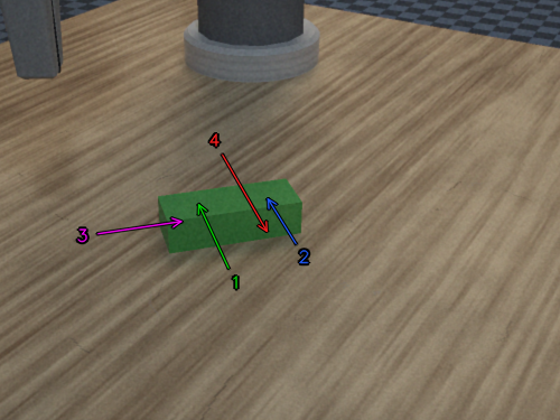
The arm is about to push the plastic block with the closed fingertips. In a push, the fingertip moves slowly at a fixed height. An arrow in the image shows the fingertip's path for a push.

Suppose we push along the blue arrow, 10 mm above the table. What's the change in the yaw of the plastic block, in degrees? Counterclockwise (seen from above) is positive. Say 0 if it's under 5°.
39
